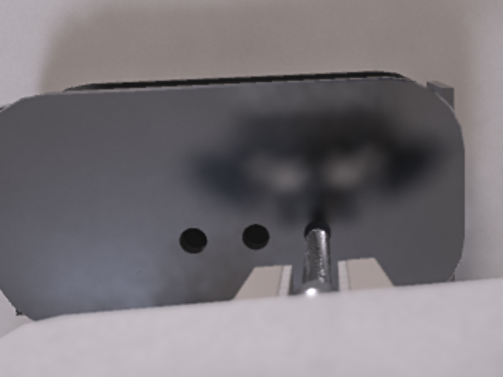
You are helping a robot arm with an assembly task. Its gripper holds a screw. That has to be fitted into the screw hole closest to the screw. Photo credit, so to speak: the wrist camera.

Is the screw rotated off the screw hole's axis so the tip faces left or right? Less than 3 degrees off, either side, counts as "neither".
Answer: neither
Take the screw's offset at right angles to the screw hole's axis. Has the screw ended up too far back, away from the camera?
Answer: Yes
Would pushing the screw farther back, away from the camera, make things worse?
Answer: Yes
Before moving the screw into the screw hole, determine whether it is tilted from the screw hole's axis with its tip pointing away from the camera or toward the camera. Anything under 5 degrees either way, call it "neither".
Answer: neither
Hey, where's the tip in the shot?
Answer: [317, 239]
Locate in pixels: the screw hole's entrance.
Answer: [317, 233]
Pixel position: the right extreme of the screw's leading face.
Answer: [329, 239]
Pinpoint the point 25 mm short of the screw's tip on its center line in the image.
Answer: [316, 285]
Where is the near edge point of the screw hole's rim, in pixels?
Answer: [317, 220]
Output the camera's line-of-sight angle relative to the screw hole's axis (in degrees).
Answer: 21.8 degrees
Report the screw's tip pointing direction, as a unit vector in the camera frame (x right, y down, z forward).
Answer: [-0.05, -0.14, 0.99]
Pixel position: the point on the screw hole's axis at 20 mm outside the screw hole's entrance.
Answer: [317, 268]
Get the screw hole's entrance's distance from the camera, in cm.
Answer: 13.3 cm
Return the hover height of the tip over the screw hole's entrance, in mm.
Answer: 1.7 mm
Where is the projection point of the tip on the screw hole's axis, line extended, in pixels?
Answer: [317, 235]
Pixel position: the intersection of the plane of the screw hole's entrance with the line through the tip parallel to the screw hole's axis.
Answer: [317, 237]
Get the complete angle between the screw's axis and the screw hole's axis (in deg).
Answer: 1.5 degrees
